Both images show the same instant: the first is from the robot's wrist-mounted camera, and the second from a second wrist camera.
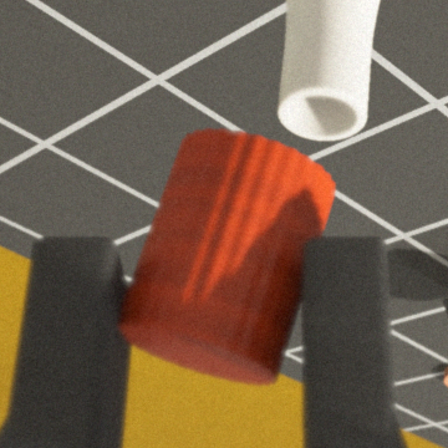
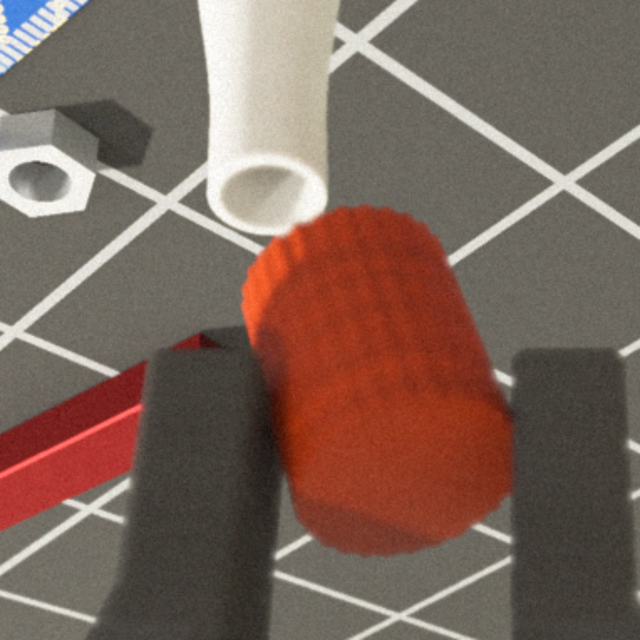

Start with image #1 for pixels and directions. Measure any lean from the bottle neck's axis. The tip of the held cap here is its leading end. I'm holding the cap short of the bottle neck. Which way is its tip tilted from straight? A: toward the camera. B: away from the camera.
A
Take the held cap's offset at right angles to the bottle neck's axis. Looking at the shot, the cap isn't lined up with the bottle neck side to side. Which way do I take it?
Right
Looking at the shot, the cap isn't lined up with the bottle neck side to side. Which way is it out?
Left
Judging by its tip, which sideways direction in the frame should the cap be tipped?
Left
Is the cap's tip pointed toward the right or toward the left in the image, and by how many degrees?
Toward the right, 11°
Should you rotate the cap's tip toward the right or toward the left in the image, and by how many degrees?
Toward the left, 11°
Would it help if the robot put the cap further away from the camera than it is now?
Yes
